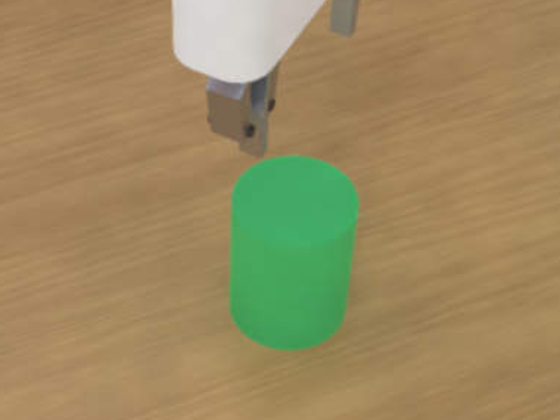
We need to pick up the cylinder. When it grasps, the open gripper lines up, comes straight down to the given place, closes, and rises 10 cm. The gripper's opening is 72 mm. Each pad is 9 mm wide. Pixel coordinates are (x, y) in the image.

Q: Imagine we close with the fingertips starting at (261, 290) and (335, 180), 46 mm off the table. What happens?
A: It's held firmly, and lifts cleanly.
